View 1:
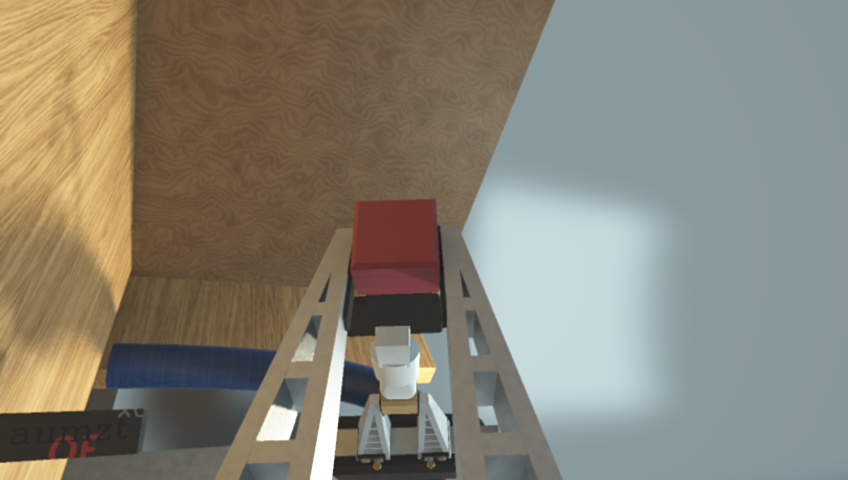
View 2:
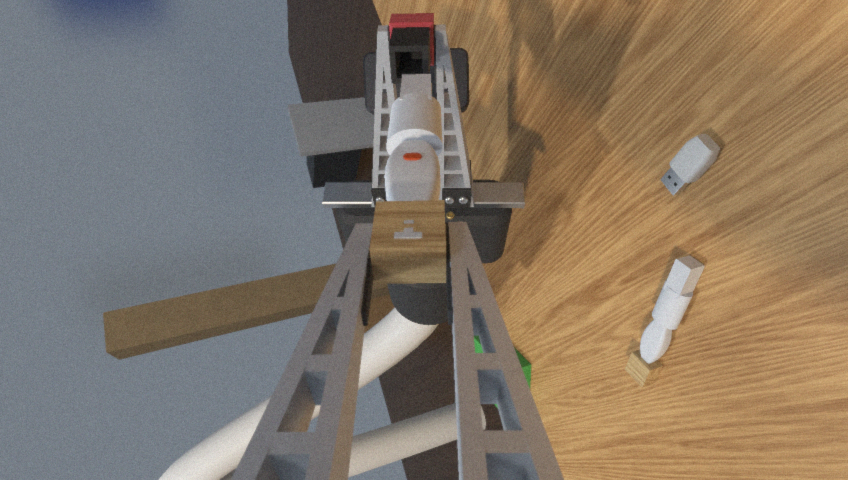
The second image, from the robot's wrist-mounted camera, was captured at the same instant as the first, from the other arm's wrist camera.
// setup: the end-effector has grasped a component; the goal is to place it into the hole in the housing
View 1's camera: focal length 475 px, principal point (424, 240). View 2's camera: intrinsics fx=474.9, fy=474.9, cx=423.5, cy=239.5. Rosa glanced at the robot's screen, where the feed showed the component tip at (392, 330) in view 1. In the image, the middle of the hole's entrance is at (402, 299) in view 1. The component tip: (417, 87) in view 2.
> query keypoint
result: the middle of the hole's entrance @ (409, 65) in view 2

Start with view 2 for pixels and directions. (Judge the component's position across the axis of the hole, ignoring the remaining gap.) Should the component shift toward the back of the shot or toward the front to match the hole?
Toward the back

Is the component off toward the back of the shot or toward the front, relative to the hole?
Toward the front

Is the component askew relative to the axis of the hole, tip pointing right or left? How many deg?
1° left

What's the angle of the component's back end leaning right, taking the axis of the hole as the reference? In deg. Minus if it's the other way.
+1

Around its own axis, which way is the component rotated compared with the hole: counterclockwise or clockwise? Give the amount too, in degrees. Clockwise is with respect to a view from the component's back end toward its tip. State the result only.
0°

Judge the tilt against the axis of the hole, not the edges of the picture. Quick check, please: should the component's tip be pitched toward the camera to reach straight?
Yes

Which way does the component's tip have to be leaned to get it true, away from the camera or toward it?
Toward
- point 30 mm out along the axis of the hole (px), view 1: (407, 344)
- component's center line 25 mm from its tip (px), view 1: (395, 356)
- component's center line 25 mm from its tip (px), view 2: (415, 119)
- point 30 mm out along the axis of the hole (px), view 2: (404, 102)
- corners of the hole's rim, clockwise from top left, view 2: (395, 52), (422, 51), (423, 77), (396, 78)
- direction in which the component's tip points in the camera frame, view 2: [0.01, -0.65, 0.76]
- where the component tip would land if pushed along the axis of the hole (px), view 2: (419, 64)
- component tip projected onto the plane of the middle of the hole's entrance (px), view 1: (387, 299)
